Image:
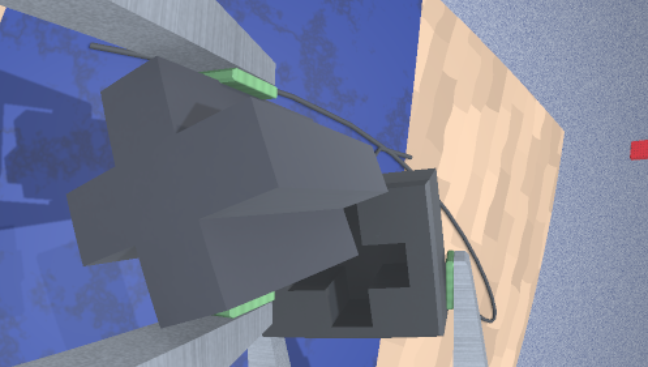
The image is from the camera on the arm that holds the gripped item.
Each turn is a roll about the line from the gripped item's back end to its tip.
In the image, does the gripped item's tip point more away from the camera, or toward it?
away

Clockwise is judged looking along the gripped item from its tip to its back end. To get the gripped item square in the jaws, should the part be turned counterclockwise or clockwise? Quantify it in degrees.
counterclockwise, 20.2°

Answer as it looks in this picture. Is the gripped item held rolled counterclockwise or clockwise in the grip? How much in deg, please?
counterclockwise, 20.2°

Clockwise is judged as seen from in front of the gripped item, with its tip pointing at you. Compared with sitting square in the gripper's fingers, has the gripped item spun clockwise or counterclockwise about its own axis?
clockwise
